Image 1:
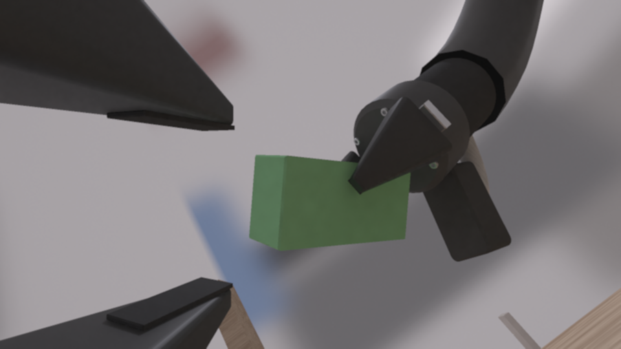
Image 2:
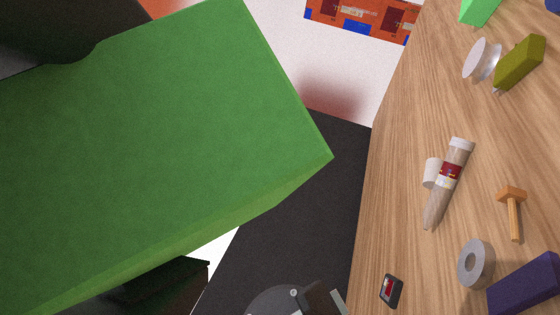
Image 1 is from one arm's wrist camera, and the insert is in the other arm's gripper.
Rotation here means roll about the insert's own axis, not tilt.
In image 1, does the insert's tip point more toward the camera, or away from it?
Toward

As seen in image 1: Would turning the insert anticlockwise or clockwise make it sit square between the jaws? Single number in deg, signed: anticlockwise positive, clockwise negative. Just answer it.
28

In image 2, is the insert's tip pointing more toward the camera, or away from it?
Away
